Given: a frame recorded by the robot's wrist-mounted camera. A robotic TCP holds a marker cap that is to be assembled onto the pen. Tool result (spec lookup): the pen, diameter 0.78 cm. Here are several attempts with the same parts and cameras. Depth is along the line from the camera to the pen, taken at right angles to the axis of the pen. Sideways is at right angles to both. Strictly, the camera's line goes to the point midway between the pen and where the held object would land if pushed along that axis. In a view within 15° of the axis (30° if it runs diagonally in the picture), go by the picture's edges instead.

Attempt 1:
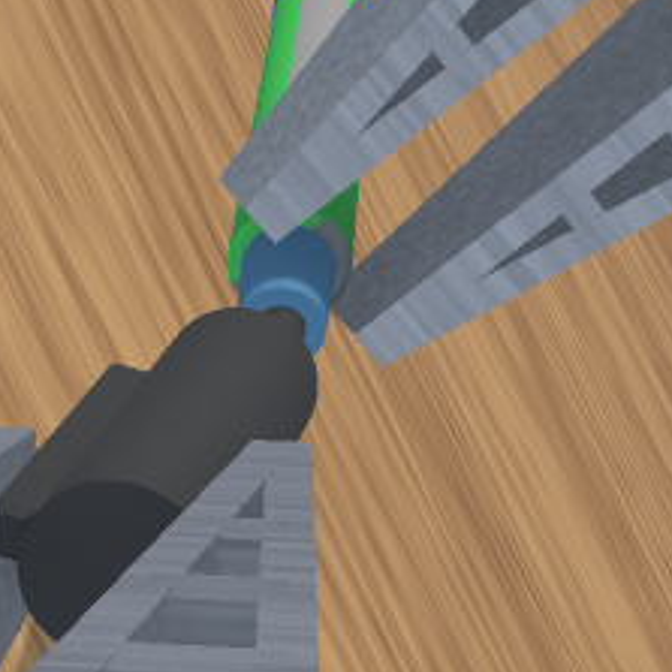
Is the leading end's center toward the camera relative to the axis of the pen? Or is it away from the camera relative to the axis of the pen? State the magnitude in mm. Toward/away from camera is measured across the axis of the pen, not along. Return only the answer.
2.6 mm toward
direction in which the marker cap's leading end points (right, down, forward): [0.02, -0.18, 0.98]

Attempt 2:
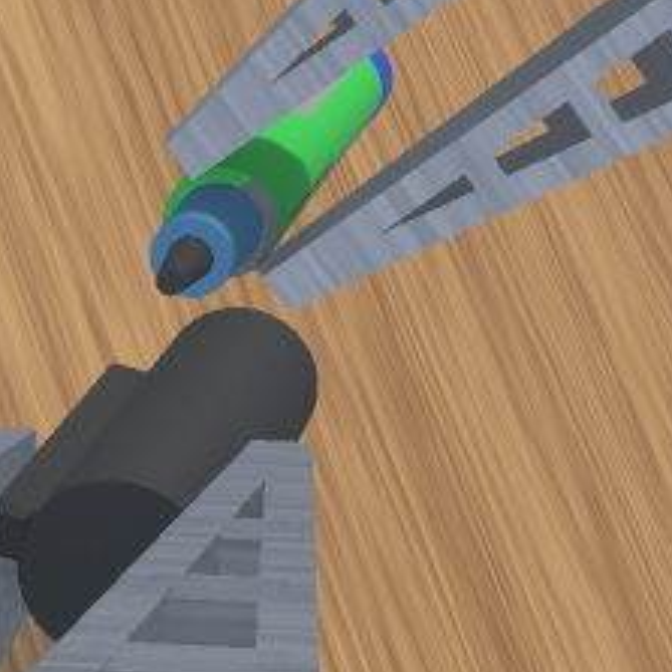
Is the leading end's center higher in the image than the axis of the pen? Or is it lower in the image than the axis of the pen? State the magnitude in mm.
1.1 mm lower
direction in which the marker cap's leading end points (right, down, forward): [0.02, -0.18, 0.98]

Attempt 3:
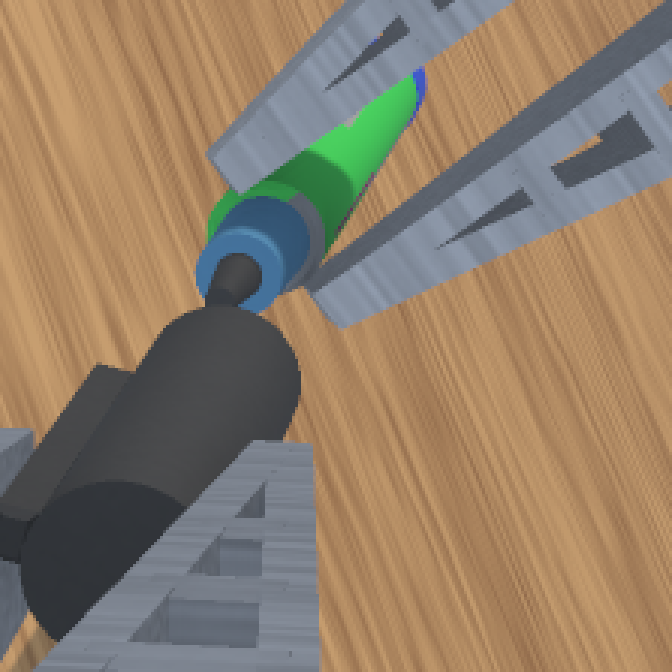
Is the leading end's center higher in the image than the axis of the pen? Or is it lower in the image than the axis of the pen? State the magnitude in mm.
1.7 mm lower
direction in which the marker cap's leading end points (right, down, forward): [-0.03, -0.19, 0.98]

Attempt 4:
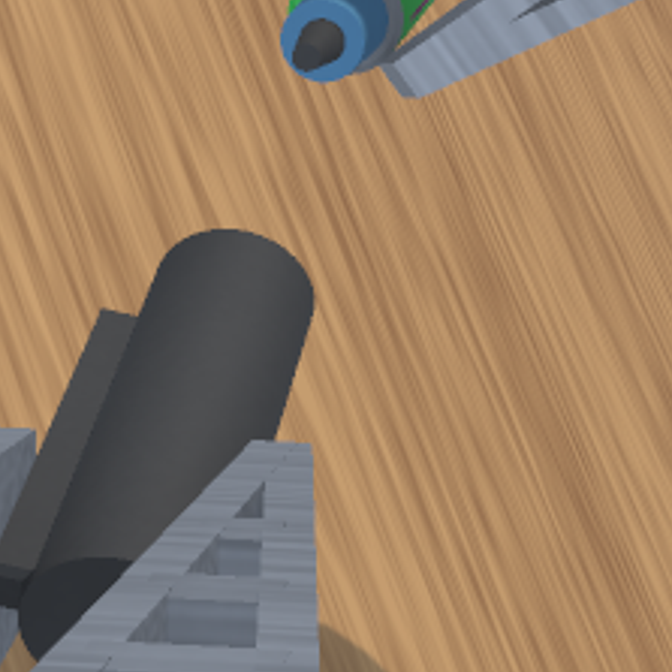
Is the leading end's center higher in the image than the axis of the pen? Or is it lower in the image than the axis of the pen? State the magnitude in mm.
11.9 mm lower
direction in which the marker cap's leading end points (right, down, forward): [0.03, -0.49, 0.87]

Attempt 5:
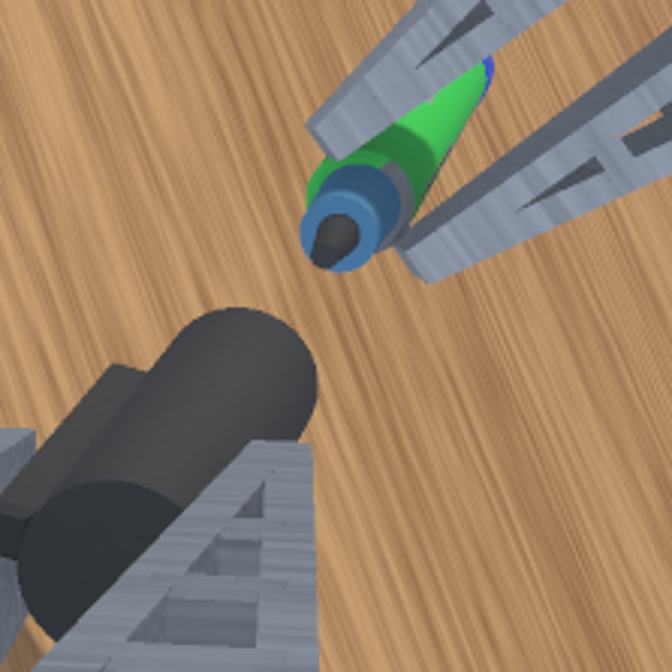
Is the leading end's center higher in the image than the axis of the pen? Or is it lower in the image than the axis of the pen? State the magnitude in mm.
0.0 mm
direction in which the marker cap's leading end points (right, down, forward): [0.02, -0.18, 0.98]

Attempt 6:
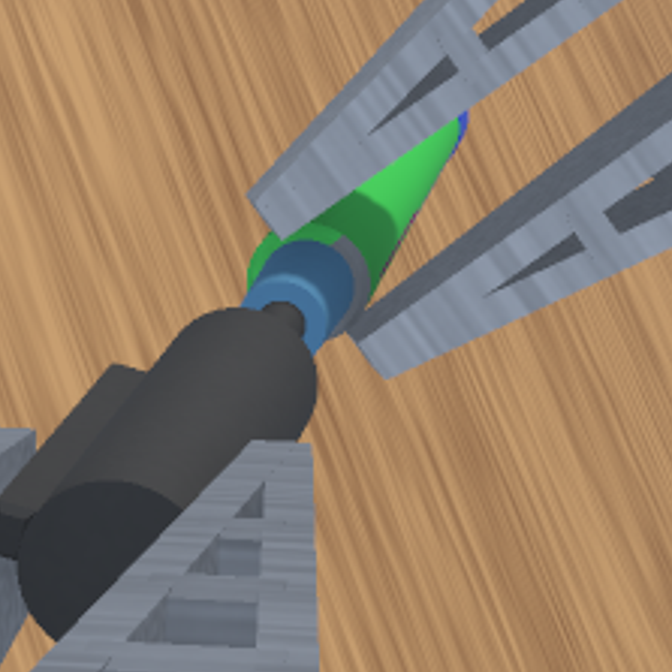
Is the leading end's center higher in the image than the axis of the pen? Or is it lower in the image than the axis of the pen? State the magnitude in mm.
0.0 mm
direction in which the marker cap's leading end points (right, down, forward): [0.02, -0.18, 0.98]

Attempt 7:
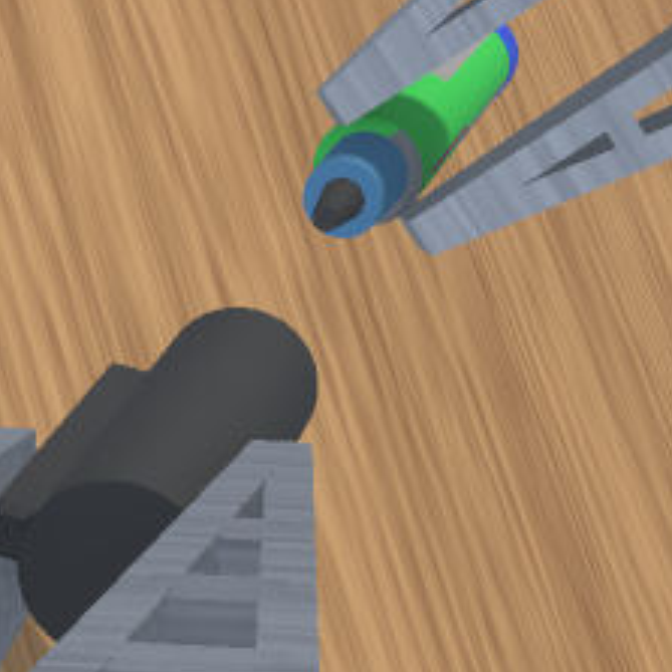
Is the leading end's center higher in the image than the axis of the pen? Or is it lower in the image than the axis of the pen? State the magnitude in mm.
4.7 mm lower
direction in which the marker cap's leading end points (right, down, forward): [0.02, -0.18, 0.98]

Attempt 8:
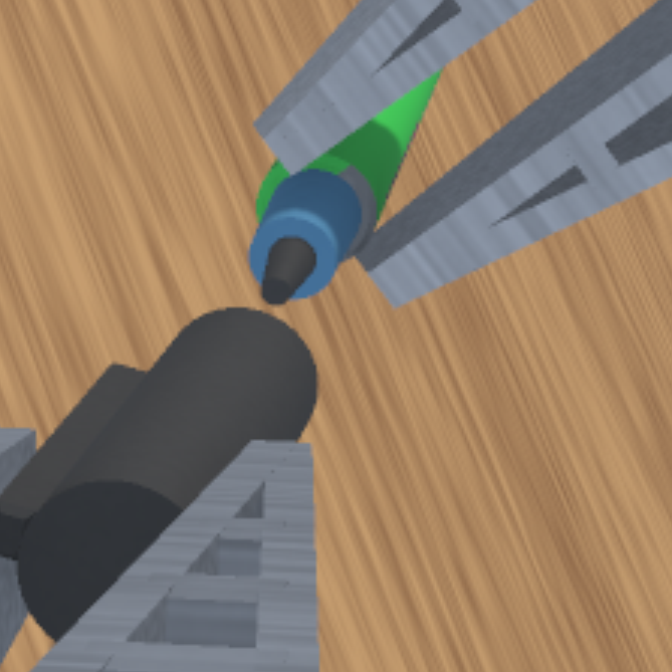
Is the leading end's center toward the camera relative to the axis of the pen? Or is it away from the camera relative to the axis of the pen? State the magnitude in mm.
1.7 mm away
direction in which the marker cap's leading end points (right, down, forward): [0.02, -0.18, 0.98]
